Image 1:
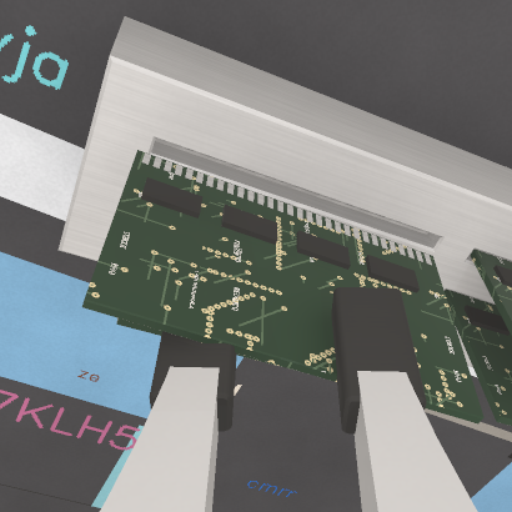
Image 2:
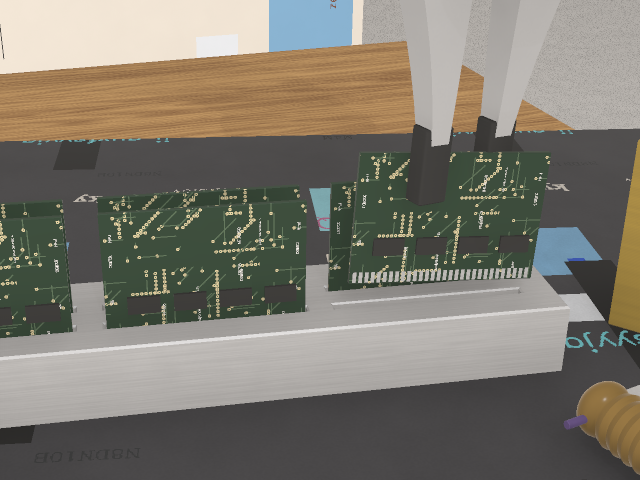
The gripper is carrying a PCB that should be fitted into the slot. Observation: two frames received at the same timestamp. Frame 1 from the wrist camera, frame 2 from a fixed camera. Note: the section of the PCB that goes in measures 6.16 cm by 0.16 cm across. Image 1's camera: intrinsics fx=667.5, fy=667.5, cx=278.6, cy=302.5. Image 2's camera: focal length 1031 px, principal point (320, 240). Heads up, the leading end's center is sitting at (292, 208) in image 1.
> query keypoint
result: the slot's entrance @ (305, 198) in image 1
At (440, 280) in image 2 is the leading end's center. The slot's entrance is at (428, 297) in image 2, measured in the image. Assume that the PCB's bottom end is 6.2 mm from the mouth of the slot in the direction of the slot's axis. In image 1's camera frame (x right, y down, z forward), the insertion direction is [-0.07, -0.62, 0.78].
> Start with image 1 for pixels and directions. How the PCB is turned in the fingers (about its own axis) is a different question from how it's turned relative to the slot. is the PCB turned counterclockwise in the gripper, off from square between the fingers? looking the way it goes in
no
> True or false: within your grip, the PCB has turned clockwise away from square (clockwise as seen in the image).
True
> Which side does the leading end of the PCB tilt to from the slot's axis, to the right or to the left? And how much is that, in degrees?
4° right
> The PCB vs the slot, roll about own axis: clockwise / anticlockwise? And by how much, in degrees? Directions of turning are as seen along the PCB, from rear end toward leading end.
1° anticlockwise
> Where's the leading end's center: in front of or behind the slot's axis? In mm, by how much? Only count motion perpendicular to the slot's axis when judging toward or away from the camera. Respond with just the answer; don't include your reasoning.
2.1 mm in front
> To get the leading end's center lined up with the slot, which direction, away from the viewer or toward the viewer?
away
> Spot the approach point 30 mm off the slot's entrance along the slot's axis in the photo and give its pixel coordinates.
(323, 288)
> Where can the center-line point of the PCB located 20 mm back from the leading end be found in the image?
(294, 270)
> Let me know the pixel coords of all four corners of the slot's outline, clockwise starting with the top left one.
(155, 139), (441, 238), (433, 249), (150, 154)
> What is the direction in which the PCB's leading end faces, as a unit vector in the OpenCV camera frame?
[0.00, -0.63, 0.78]
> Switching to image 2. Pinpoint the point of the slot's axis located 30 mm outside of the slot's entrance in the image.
(435, 213)
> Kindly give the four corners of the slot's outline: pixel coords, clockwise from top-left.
(332, 303), (518, 287), (522, 292), (334, 308)
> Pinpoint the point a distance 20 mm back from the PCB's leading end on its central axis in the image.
(448, 222)
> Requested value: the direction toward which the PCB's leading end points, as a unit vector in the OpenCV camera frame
[-0.07, 0.92, 0.39]
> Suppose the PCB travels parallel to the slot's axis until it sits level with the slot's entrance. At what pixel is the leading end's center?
(439, 297)
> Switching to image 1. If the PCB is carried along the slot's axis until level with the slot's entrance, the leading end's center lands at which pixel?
(289, 192)
